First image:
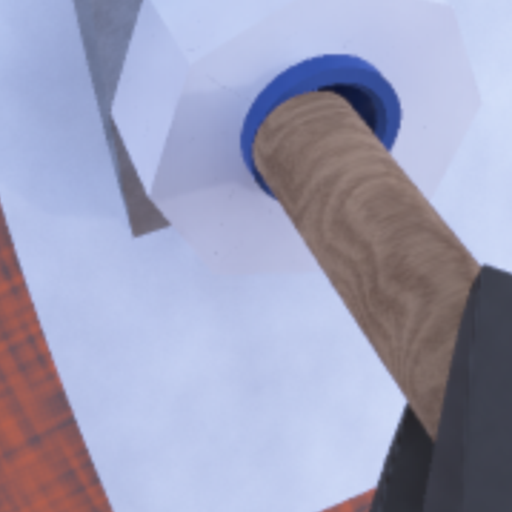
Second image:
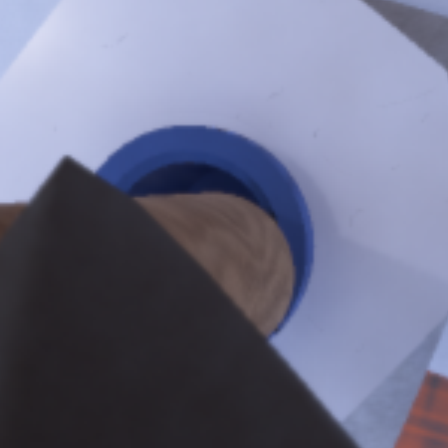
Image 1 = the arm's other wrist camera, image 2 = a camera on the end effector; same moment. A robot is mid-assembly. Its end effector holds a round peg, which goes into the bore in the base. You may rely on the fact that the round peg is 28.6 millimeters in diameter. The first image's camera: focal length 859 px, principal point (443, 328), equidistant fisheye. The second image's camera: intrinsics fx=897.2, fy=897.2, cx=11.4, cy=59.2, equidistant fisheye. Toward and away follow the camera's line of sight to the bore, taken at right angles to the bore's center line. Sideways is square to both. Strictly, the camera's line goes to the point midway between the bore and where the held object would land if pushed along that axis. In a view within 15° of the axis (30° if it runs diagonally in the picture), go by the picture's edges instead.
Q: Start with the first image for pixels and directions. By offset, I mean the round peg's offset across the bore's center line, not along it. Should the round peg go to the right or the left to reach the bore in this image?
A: The right
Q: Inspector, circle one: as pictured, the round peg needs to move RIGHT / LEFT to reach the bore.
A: Right
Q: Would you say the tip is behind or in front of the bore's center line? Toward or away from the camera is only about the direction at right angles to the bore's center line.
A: In front
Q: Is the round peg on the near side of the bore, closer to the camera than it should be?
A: Yes
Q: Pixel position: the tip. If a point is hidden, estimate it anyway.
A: (305, 138)
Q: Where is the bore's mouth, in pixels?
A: (327, 139)
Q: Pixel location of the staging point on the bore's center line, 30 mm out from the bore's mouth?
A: (380, 209)
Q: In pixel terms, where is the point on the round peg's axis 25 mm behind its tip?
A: (347, 197)
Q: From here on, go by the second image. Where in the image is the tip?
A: (212, 275)
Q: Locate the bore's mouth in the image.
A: (183, 249)
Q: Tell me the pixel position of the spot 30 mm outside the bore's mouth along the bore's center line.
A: (116, 264)
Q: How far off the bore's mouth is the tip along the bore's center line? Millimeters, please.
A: 0.1 mm
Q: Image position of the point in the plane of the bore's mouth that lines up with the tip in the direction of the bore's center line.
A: (212, 275)
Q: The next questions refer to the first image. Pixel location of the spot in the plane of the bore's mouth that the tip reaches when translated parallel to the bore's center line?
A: (304, 138)
